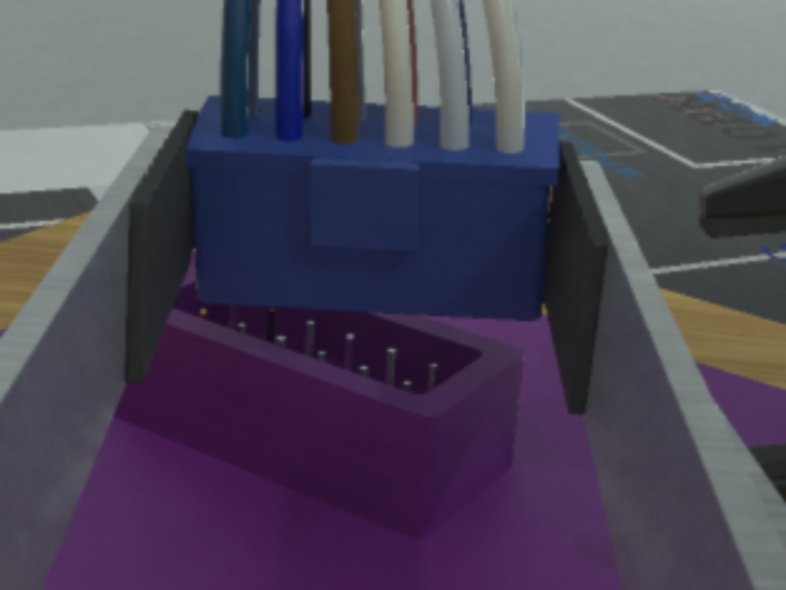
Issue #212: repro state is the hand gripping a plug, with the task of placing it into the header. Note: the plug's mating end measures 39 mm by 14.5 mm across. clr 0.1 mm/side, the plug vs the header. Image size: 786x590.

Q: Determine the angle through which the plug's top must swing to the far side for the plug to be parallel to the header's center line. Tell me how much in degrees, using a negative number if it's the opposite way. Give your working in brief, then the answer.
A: Lower end at [375, 281]
10 mm back along its center line: [375, 204]
If it were straight, that would be at [381, 200]
The difference has a component of 3.6 px to the near side
At about 2.97 px/mm, that's 3.6 / 2.97 = 1.2 mm
Its top leans asin(1.2 / 10) = 7° that way, so its lower end points to the far side
Answer: 7

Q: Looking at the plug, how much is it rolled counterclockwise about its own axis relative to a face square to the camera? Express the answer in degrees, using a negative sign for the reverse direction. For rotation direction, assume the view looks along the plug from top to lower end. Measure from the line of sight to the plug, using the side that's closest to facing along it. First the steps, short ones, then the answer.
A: Across its lower end, its midline runs from [209, 272] to [543, 290]
Square to the camera, that would run from [205, 282] to [542, 280]
So it's rolled about 7° clockwise
Answer: -7

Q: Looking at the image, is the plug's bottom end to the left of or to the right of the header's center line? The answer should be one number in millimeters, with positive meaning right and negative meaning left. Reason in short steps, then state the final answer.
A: Lower end at [375, 281], header at [316, 326]
Gap along the axis ≈ 8.4 mm
Pushed straight in, it lands at [370, 347]
Its miss has a component of 55.2 px right
Scale that way ≈ 8.41 px/mm
Offset = 55.2 / 8.41 = 6.6 mm
Answer: 6.6

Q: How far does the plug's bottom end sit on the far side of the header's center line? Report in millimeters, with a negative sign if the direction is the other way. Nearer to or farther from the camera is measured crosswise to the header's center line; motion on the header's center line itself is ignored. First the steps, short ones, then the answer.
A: Lower end at [375, 281], header at [316, 326]
Gap along the axis ≈ 8.4 mm
Pushed straight in, it lands at [370, 347]
Its miss has a component of 18.0 px to the near side
Scale that way ≈ 3.57 px/mm
Offset = 18.0 / 3.57 = 5.0 mm
Answer: -5.0

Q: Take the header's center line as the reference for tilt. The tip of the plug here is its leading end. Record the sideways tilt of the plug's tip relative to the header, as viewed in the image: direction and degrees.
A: Right, 4°

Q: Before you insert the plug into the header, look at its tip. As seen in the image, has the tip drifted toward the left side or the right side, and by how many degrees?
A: The right side, 4 degrees

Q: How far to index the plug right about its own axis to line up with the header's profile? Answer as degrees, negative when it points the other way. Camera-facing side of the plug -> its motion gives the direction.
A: -27

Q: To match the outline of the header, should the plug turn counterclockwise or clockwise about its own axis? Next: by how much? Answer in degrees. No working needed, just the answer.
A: Clockwise, 27°

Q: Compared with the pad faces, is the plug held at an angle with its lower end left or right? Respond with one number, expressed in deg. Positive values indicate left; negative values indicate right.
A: -4

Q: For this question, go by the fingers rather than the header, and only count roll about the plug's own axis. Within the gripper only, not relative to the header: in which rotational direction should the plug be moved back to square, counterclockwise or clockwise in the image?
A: Counterclockwise

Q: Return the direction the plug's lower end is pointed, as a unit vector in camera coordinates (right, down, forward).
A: [-0.03, 0.90, 0.43]

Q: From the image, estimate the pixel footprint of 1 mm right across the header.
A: 8.3

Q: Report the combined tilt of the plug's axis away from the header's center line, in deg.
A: 8°
